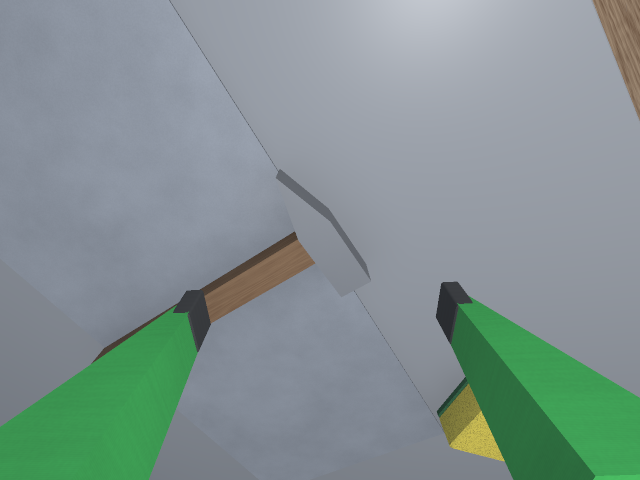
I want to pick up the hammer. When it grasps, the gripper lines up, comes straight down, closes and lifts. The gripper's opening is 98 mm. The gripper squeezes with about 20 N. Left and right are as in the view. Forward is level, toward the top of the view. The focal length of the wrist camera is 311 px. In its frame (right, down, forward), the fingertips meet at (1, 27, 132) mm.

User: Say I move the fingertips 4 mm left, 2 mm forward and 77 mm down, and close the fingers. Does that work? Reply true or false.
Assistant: true
